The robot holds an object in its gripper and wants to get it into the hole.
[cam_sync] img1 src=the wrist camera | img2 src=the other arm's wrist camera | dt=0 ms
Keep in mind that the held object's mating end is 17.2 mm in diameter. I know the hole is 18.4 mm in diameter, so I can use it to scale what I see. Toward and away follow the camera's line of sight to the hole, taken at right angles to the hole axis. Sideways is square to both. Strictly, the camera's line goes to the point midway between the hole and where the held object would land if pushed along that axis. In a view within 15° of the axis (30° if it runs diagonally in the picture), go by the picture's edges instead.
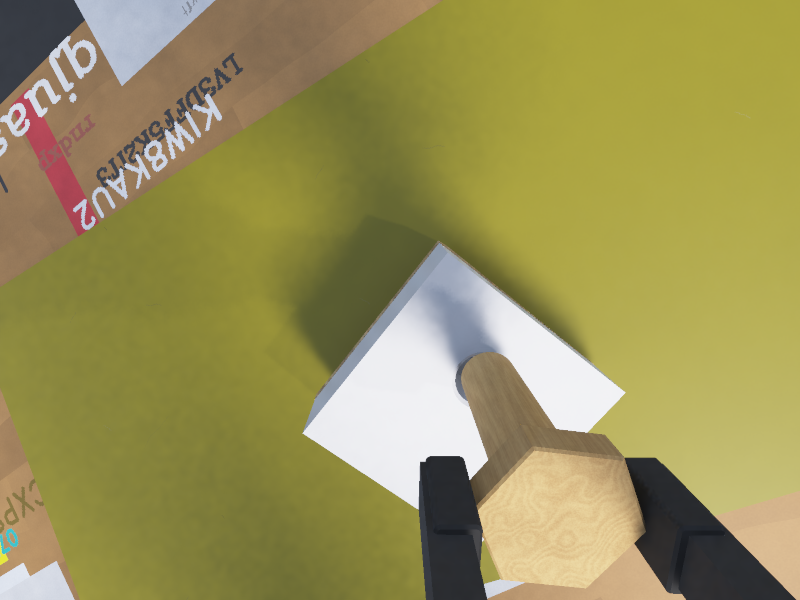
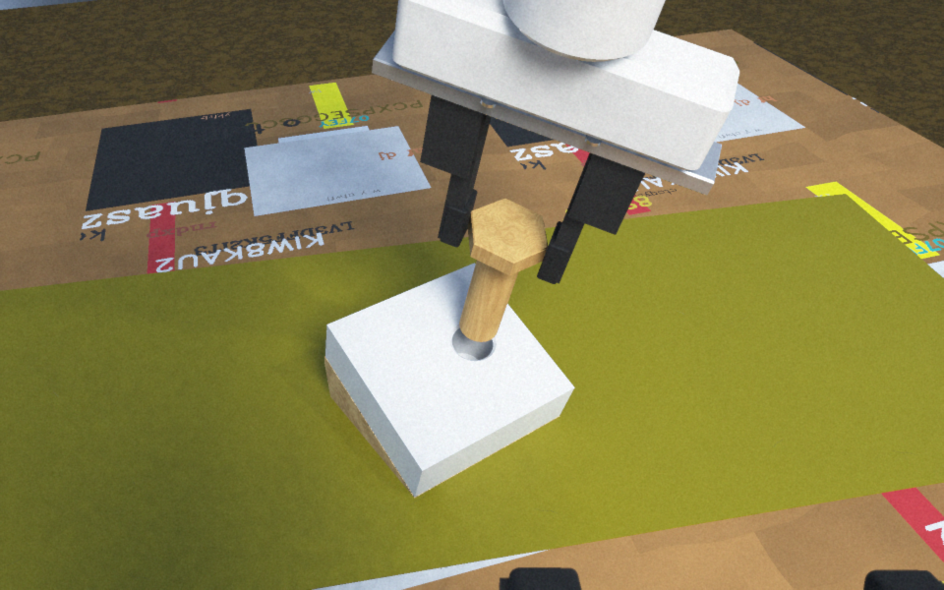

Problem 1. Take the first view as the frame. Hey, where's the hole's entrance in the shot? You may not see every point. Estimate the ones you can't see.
(483, 381)

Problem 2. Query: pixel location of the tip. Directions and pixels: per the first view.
(488, 377)

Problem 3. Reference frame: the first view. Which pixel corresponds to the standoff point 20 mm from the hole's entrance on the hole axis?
(496, 410)

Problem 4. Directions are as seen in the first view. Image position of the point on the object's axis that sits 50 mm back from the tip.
(538, 477)

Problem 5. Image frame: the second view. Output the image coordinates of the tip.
(478, 325)

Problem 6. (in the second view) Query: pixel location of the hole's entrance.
(473, 341)

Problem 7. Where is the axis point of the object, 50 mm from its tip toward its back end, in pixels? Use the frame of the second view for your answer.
(502, 251)

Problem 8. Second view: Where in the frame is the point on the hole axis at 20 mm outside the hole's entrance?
(481, 314)

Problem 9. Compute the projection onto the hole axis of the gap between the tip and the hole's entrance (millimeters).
6.5 mm

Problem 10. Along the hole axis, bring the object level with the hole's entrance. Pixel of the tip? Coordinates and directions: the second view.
(476, 333)

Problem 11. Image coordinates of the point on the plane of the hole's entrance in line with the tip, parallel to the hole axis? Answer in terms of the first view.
(484, 369)

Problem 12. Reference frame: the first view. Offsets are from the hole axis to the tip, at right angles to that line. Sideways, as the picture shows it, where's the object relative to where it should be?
Too far right

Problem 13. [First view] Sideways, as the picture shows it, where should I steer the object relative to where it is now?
Further left

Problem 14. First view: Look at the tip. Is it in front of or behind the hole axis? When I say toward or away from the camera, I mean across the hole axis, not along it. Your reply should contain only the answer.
in front

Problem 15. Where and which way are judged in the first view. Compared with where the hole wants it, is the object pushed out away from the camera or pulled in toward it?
Pulled in

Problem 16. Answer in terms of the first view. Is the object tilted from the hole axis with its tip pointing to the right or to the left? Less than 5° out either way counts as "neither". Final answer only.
neither

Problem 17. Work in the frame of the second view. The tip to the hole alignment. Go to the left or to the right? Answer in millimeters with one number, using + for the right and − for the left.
-0.4
